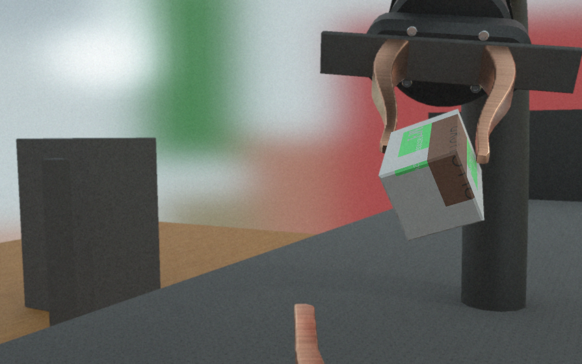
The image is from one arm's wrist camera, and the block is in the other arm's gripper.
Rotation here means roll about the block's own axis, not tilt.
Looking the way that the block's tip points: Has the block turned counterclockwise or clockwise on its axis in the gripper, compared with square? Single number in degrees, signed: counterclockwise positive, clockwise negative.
-27
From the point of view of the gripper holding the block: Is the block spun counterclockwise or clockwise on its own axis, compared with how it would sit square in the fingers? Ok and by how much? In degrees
clockwise, 27°
